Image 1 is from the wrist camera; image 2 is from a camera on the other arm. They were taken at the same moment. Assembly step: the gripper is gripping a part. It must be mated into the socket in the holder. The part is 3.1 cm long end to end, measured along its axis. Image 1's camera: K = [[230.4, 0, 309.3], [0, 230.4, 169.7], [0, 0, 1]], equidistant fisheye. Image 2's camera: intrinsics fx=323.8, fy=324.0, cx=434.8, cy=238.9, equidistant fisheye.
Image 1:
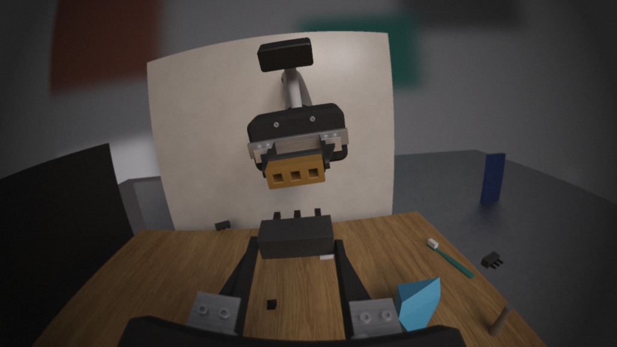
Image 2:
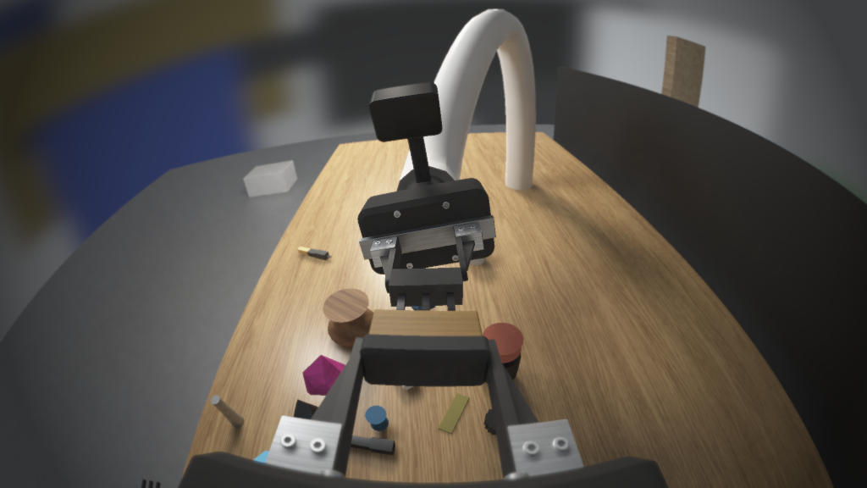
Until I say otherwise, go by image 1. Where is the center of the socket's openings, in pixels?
[295, 176]
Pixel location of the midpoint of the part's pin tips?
[297, 212]
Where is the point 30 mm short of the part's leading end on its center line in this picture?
[296, 247]
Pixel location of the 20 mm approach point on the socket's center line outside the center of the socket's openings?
[294, 191]
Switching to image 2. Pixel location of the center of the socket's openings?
[425, 326]
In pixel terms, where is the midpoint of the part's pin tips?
[425, 312]
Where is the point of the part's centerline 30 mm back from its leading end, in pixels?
[426, 279]
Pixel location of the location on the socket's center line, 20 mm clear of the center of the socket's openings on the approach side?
[426, 296]
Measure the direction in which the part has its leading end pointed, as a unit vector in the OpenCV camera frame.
[0.02, 0.41, -0.91]
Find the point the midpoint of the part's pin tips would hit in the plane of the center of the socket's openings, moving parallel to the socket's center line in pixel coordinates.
[425, 348]
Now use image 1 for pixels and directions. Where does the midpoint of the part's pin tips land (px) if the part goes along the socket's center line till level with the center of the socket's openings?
[298, 191]
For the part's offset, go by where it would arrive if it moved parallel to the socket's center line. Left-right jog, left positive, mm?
2.6 mm
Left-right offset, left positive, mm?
-2.6 mm
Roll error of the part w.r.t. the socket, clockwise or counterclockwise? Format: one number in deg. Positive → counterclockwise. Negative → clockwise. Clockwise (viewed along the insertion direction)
-3.0
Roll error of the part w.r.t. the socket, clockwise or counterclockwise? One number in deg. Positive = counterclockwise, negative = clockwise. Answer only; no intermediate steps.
-3.0
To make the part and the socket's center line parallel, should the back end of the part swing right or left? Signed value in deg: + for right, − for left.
0.0
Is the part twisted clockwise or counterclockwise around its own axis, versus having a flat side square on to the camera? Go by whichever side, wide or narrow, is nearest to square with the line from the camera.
counterclockwise
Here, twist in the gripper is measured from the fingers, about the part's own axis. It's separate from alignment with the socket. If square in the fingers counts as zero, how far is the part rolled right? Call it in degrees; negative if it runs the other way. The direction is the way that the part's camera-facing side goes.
-8.9
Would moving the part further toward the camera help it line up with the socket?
Yes
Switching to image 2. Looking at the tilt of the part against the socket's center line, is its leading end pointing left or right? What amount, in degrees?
0.0°
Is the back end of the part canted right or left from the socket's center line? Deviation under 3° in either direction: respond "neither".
neither
